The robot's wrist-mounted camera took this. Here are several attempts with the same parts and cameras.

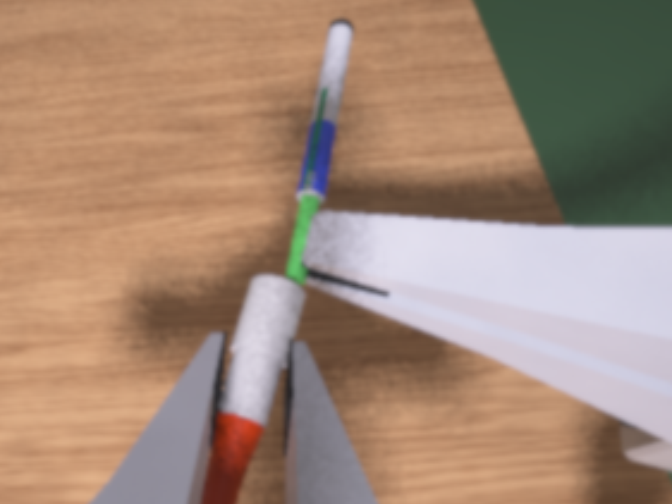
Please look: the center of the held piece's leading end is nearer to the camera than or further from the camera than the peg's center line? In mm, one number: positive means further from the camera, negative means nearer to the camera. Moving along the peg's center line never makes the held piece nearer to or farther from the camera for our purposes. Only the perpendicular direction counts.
0
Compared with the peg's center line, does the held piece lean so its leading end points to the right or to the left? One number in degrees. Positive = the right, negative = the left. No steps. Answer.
4.4
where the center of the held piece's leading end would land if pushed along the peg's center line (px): (280, 277)

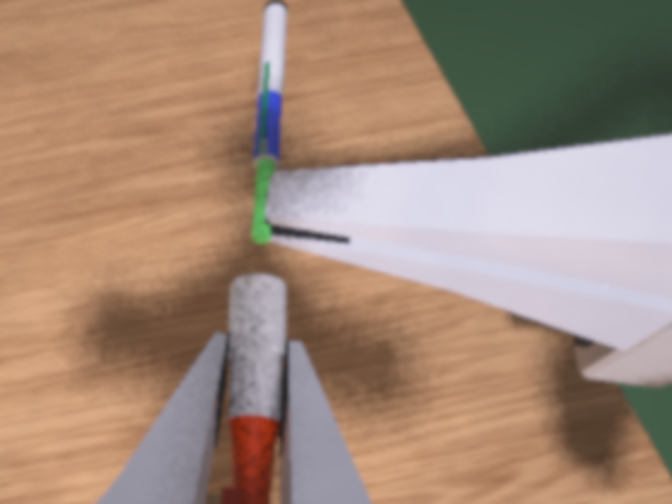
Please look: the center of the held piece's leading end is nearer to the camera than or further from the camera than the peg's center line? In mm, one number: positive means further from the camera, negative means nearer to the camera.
0
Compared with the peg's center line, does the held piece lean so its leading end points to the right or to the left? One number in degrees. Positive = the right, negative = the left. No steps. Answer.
-1.7
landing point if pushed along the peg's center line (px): (261, 238)

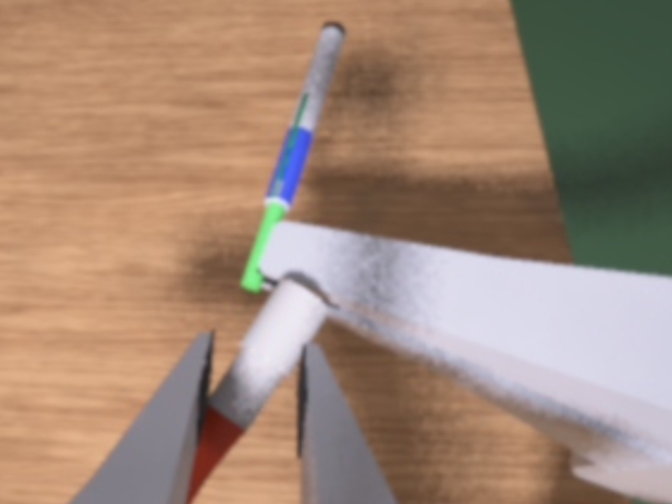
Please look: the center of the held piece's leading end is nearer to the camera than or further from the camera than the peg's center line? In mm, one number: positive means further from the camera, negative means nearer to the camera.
-13
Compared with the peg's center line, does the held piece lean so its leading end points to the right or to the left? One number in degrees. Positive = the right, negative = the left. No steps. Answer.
16.3
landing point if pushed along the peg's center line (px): (307, 287)

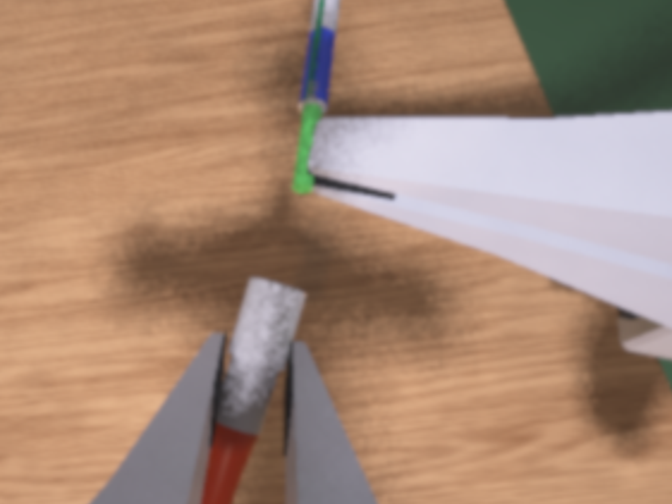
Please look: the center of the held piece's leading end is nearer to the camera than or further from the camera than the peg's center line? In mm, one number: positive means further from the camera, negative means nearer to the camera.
2
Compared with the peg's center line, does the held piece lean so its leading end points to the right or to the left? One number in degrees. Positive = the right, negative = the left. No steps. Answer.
8.4
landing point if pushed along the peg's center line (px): (291, 190)
